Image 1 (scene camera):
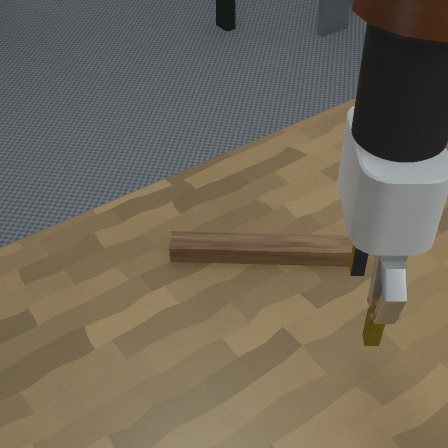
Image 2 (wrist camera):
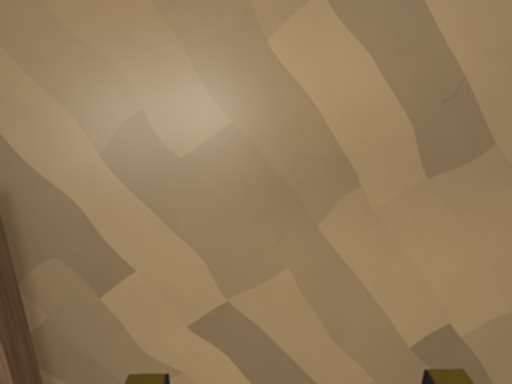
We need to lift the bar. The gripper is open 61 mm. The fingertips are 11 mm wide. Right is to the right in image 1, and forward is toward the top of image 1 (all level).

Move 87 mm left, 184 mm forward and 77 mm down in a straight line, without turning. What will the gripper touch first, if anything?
The bar
